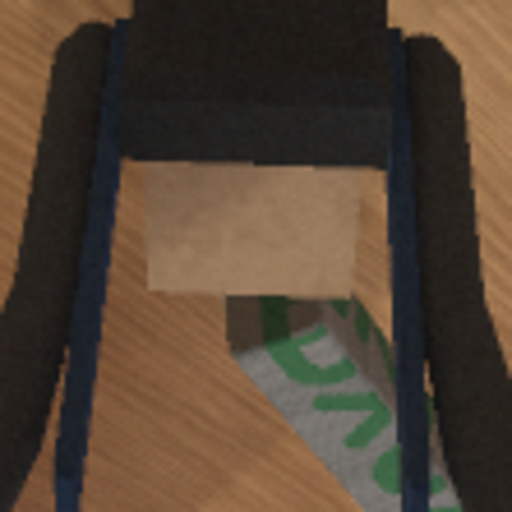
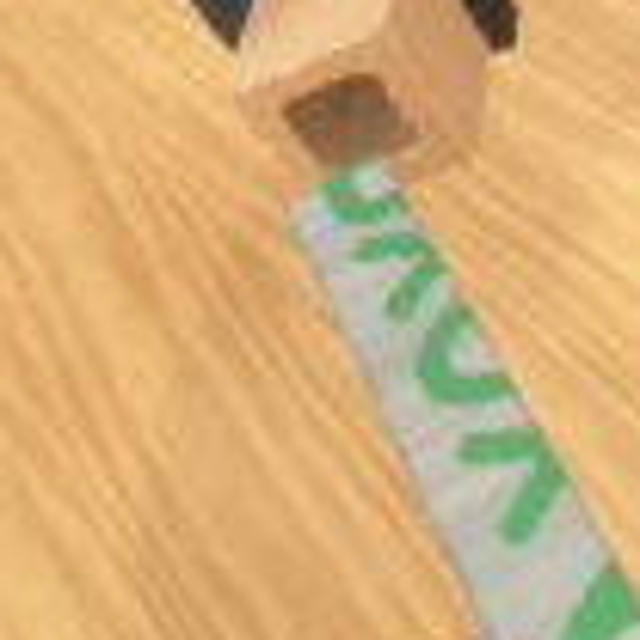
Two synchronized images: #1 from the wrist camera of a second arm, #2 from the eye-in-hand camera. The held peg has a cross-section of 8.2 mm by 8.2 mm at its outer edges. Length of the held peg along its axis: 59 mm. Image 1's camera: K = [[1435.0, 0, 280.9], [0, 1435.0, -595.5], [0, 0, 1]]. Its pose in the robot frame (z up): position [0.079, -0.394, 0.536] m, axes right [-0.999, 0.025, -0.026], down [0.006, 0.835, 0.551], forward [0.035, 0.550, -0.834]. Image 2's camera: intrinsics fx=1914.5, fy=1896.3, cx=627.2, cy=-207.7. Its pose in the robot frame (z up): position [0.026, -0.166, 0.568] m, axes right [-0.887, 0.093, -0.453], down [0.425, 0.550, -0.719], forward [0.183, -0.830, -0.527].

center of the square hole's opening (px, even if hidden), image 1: (252, 202)
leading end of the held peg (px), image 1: (269, 291)
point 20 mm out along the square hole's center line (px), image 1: (246, 358)
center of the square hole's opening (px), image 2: (351, 127)
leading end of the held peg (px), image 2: (349, 213)
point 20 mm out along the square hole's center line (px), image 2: (311, 302)
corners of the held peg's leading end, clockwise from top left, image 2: (278, 203), (377, 147), (418, 224), (323, 279)
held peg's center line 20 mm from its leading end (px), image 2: (433, 371)
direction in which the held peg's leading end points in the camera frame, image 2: [-0.40, -0.34, 0.85]
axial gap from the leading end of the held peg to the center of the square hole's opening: 11 mm
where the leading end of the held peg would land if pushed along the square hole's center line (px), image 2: (369, 121)
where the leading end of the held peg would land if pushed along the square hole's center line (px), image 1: (273, 201)
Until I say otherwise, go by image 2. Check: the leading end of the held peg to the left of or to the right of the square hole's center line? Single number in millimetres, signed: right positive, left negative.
1
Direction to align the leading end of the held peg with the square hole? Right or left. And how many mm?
1 mm left
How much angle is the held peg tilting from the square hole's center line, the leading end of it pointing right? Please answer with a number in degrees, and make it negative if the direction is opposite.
-22
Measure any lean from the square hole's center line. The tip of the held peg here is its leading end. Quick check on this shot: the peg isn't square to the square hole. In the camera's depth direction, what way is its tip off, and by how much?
Away from the camera, 12°
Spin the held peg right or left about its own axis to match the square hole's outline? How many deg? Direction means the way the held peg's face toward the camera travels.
7° left
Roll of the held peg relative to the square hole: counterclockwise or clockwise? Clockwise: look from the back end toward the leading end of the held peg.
clockwise
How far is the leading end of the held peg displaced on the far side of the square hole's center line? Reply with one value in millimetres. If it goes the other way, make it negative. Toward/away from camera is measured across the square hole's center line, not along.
-1
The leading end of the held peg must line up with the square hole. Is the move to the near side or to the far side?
far side
